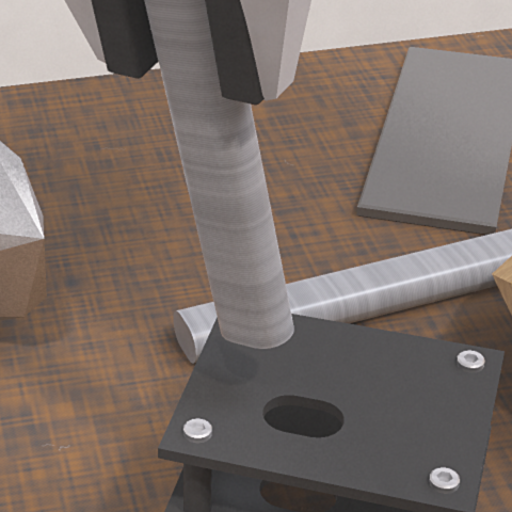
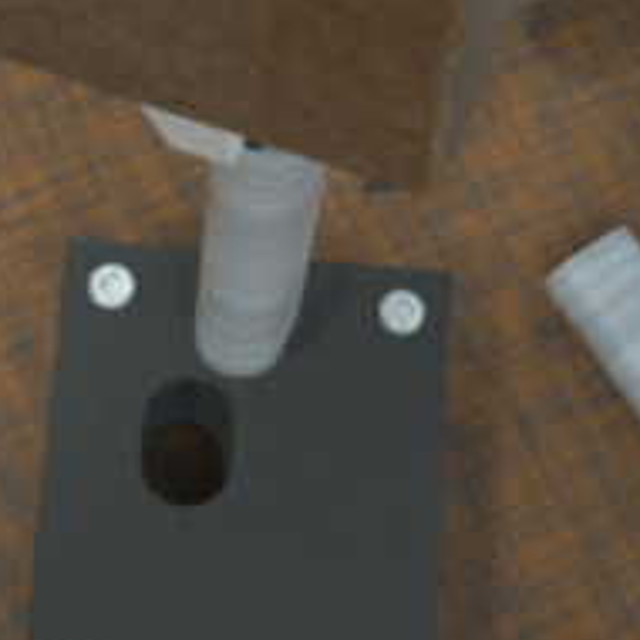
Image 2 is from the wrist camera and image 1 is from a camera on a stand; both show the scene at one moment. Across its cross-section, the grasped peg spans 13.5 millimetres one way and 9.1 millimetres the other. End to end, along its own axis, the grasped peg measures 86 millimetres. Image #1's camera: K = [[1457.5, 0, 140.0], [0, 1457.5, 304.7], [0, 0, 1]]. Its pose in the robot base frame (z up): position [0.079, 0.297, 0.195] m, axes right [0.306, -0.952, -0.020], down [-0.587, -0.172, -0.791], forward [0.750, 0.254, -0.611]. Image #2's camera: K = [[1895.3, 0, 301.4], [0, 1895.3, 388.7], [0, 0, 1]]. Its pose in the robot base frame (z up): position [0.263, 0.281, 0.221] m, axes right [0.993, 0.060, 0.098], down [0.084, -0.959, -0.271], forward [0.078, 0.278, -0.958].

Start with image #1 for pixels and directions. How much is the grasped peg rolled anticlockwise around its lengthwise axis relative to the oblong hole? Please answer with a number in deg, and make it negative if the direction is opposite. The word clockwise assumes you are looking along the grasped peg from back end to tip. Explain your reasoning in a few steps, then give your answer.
Across its tip, its midline runs from (225, 321) to (289, 338)
Matched to the oblong hole, that would run from (220, 329) to (294, 330)
So it's rolled about 18° clockwise
=> -18
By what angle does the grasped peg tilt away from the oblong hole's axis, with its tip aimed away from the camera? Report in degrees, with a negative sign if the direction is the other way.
-2
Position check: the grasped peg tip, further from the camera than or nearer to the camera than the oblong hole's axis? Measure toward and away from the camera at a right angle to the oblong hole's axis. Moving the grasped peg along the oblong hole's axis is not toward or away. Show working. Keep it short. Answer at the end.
Image #1: tip at (257, 329), oblong hole at (303, 416)
Image #2: tip at (247, 319), oblong hole at (187, 441)
Let g be the gap along the axis, d the offset away from image #1's camera, and s the offset to the right in image #1
s ≈ -8.8 mm
In image #1 it looks 14.3 mm out along the axis: 0.74 g + 0.67 d + 0.02 s = 14.3
In image #2 it looks 4.0 mm across the axis (right is positive): 0.96 d + 0.28 s = 4.0
Solving: g = 13.5 mm, d = 6.7 mm
=> further
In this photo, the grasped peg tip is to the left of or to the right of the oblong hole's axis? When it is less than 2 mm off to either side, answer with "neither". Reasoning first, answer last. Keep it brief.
Tip at (257, 329), oblong hole at (303, 416)
Gap along the axis ≈ 13.3 mm
Pushed straight in, it lands at (254, 387)
Its miss has a component of 49.8 px to the left
Scale that way ≈ 5.68 px/mm
Offset = 49.8 / 5.68 = 8.8 mm
=> left
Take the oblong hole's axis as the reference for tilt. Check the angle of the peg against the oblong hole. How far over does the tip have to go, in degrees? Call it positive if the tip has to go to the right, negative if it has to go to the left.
-11°
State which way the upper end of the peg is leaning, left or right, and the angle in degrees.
Left, 11 degrees
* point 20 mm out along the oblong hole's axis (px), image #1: (309, 326)
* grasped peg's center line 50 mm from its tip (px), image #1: (202, 72)
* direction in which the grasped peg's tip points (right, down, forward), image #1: [0.21, 0.80, 0.56]
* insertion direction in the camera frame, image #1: [0.02, 0.79, 0.61]
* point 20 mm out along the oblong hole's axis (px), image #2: (195, 390)
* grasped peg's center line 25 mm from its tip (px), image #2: (267, 183)
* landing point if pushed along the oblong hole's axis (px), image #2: (239, 356)
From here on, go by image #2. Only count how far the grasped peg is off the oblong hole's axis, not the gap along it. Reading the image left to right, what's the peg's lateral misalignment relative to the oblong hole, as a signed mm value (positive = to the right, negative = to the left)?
+3.7 mm
